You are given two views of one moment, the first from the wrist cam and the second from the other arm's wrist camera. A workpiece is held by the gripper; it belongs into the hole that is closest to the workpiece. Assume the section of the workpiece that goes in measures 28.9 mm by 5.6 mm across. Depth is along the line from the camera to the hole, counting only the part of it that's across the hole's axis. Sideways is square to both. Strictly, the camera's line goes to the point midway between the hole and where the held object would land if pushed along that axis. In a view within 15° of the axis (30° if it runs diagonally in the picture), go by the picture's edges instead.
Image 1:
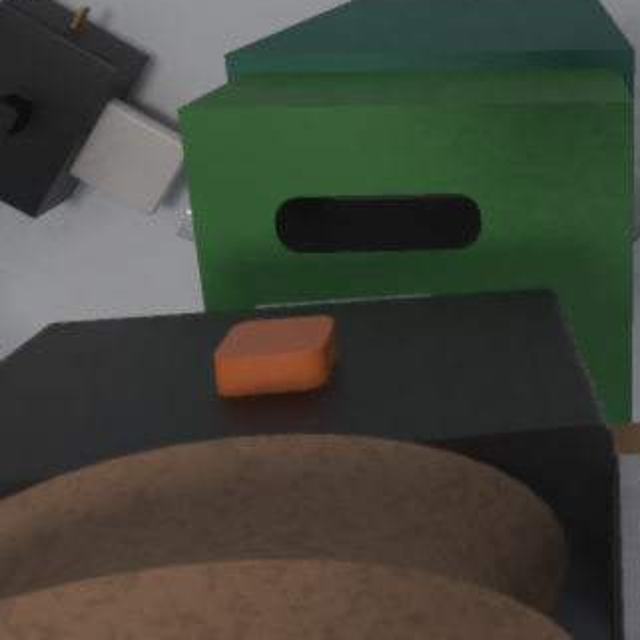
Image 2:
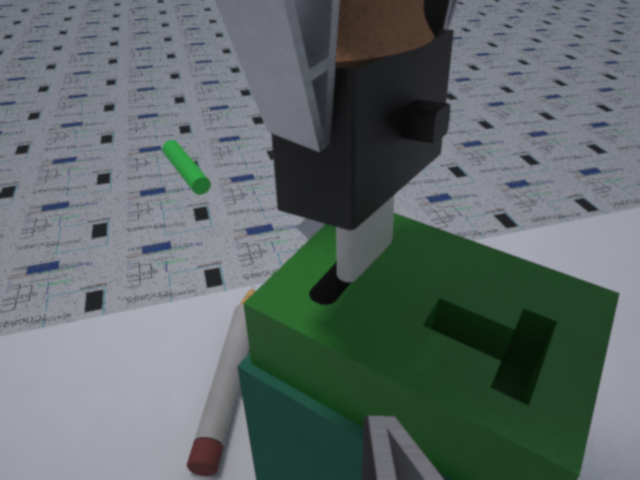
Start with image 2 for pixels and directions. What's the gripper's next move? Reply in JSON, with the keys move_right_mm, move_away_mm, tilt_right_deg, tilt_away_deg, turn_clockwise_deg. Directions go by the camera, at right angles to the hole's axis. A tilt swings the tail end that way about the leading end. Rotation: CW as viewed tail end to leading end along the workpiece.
{"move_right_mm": -7.2, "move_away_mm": 7.2, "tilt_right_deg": 3, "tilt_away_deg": -8, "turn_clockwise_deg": 0}
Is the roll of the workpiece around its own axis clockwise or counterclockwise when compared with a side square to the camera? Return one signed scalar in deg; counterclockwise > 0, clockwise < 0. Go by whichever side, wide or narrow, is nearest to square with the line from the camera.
-27
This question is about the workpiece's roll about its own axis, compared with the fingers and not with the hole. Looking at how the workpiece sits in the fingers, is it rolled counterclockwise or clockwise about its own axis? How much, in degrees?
Counterclockwise, 1°
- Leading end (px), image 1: (345, 316)
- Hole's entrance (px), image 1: (379, 223)
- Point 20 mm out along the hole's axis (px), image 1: (352, 273)
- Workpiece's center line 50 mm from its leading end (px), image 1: (280, 503)
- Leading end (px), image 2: (366, 258)
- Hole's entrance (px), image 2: (342, 273)
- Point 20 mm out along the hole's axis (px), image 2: (345, 226)
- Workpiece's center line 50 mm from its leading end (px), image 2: (370, 95)
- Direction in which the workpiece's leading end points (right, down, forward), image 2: [0.03, 0.86, 0.51]
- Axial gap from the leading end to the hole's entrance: 14 mm
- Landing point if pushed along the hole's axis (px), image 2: (363, 289)
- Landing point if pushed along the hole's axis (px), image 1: (363, 279)
